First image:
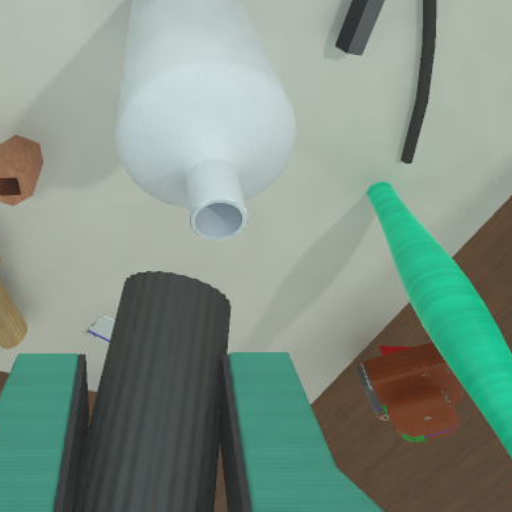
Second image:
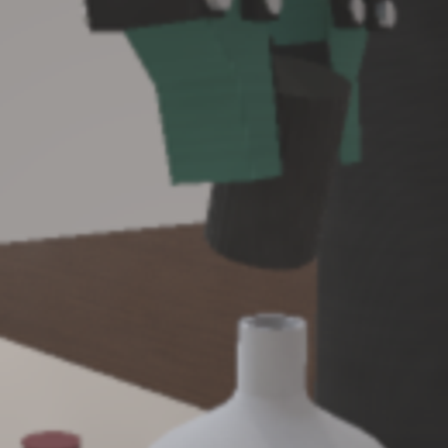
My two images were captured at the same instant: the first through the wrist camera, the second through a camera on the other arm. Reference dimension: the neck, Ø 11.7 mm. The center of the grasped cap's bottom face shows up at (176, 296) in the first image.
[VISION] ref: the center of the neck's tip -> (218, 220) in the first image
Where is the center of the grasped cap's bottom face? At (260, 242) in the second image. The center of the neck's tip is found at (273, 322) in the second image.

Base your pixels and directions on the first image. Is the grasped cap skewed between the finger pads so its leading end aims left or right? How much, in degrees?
12° right
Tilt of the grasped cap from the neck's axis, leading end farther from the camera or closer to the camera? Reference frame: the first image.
closer
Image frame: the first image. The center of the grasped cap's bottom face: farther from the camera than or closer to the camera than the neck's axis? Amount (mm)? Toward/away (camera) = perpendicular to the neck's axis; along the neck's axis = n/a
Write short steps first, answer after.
The first image: leading end at (176, 296), neck at (218, 220)
The second image: leading end at (260, 242), neck at (273, 322)
Let g be the gap along the axis, d the offset away from the first image's camera, and s the offset to the right in the first image
s ≈ -9.2 mm
In the first image it looks 11.1 mm out along the axis: 0.73 g + 0.68 d + 0.04 s = 11.1
In the second image it looks 12.8 mm out along the axis: 0.98 g - 0.07 d + 0.2 s = 12.8
Solving: g = 15.0 mm, d = 0.8 mm
Answer: 0.8 mm farther
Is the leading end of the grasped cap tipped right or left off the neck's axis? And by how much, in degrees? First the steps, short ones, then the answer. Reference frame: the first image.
Leading end at (176, 296)
20 mm back along its center line: (152, 444)
If it were straight, that would be at (182, 434)
The difference has a component of 34.3 px left
At about 7.23 px/mm, that's 34.3 / 7.23 = 4.7 mm
Its rear end leans asin(4.7 / 20) = 14° that way, so its leading end points right
Answer: 14° right
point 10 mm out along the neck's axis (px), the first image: (225, 263)
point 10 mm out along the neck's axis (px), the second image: (274, 264)
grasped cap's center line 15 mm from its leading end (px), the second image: (276, 157)
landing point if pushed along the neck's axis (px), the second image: (258, 333)
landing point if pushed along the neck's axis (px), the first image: (173, 227)
